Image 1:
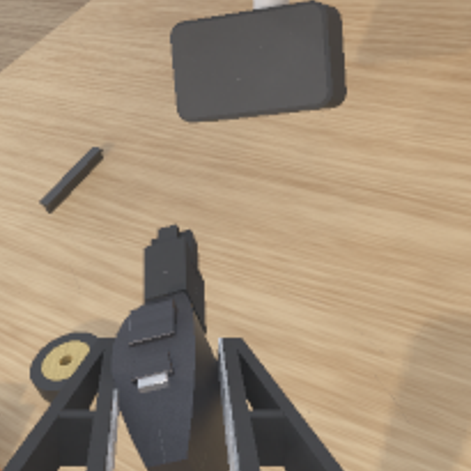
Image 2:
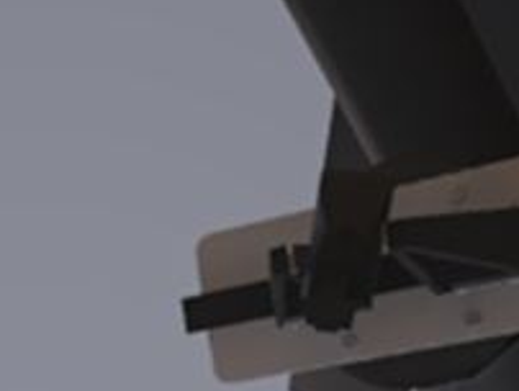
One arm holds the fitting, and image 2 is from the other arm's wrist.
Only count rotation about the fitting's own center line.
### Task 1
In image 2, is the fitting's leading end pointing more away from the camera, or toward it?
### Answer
toward
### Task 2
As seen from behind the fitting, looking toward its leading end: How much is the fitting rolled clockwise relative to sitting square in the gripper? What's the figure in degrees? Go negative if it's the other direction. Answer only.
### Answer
-19
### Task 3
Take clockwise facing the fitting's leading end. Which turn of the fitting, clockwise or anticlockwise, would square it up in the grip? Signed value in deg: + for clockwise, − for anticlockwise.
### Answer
-19
